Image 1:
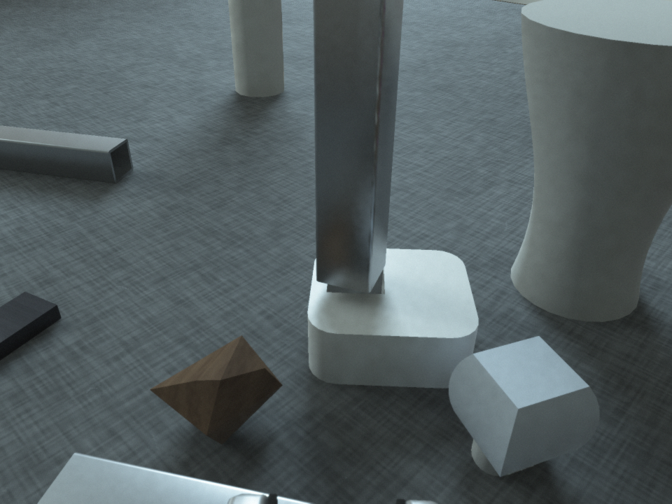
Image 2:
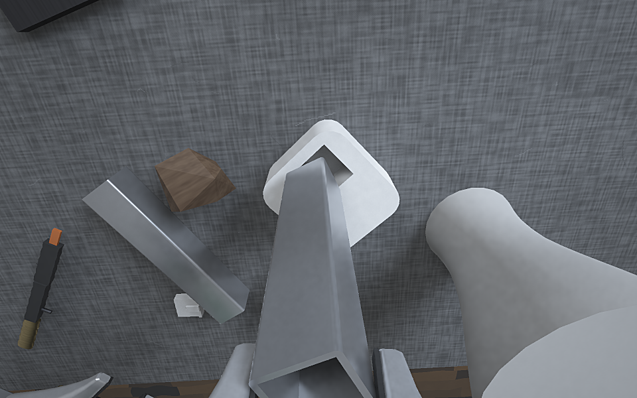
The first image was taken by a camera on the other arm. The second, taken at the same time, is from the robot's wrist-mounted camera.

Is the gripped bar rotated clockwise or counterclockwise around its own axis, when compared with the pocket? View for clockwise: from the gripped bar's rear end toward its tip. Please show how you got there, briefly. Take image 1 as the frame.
Across its tip, its midline runs from [325, 266] to [378, 277]
Matched to the pocket, that would run from [323, 270] to [379, 272]
So it's rolled about 18° clockwise
So: clockwise

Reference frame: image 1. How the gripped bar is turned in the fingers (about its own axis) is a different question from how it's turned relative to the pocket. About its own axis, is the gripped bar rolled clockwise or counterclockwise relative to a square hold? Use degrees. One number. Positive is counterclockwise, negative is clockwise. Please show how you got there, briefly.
Across its tip, its midline runs from [325, 266] to [378, 277]
Square in the fingers, that would run from [332, 260] to [371, 284]
So it's rolled about 27° counterclockwise
So: +27

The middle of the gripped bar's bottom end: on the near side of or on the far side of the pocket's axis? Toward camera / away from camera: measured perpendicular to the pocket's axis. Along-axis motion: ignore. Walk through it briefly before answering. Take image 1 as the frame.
Image 1: tip at [351, 271], pocket at [356, 276]
Image 2: tip at [313, 183], pocket at [323, 173]
Let g be the gap along the axis, d the offset away from image 1's camera, and s the offset to the right in image 1
s ≈ -1.7 mm
In image 1 it looks 1.5 mm out along the axis: 0.82 g + 0.58 d = 1.5
In image 2 it looks 4.0 mm out along the axis: 0.38 g - 0.59 d + 0.71 s = 4.0
Solving: g = 5.5 mm, d = -5.3 mm
So: near side

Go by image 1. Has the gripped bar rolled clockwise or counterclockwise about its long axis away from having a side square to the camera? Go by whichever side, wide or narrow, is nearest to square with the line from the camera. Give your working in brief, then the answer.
Across its tip, its midline runs from [325, 266] to [378, 277]
Square to the camera, that would run from [323, 270] to [379, 272]
So it's rolled about 18° clockwise
So: clockwise

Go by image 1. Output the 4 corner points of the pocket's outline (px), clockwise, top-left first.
[329, 259], [383, 261], [385, 294], [326, 292]

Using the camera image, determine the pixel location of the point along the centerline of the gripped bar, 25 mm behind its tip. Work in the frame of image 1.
[353, 210]

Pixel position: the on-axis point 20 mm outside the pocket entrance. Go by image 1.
[357, 229]

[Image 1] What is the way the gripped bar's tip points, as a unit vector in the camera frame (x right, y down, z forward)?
[-0.01, 0.84, 0.54]

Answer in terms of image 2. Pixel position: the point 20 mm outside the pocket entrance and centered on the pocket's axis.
[324, 191]

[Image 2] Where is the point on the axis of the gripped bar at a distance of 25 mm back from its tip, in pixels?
[313, 207]

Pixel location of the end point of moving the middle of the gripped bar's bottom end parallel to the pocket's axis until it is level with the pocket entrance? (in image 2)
[313, 178]

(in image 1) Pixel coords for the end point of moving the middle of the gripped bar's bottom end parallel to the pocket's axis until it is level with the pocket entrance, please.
[351, 284]

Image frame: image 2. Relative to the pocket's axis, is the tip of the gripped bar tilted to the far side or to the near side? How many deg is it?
0°

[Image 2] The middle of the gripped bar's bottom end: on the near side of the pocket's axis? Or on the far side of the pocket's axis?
far side
